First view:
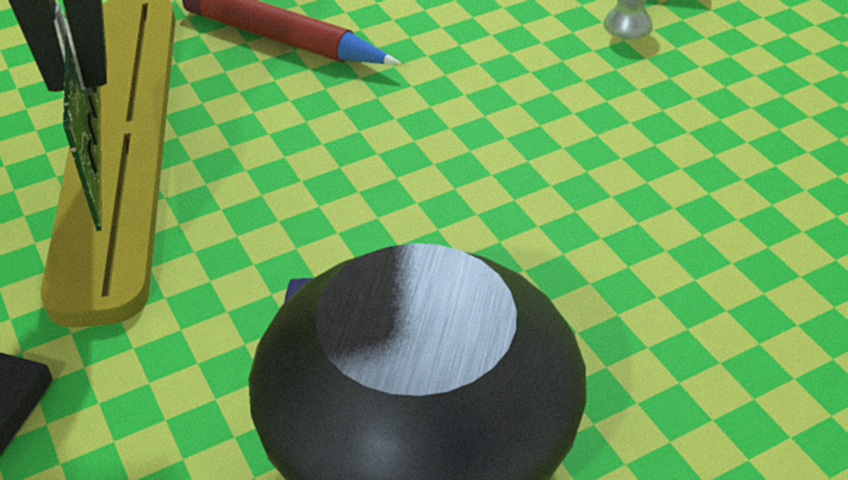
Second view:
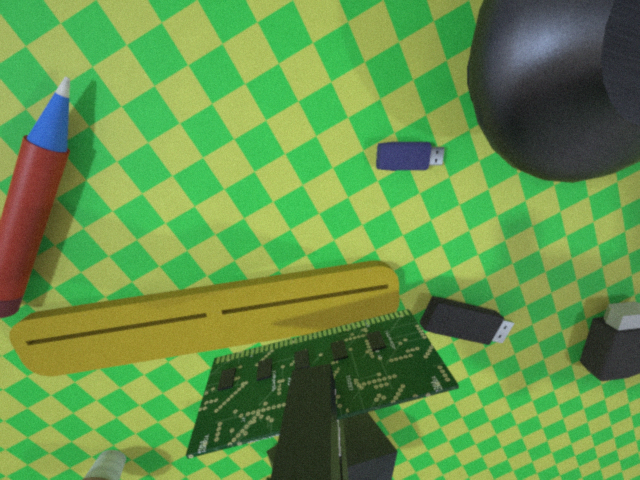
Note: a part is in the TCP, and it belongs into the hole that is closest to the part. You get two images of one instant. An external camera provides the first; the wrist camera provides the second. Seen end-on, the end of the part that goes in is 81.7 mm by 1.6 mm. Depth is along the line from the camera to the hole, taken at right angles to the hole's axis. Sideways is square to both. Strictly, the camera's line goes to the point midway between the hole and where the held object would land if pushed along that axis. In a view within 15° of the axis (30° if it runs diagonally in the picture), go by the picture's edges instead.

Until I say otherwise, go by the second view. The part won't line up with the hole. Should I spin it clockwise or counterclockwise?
Spin it 6° clockwise.
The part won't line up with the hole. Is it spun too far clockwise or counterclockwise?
It's spun 6° too far counterclockwise.
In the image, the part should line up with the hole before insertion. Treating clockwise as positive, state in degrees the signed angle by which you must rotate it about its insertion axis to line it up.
+6°
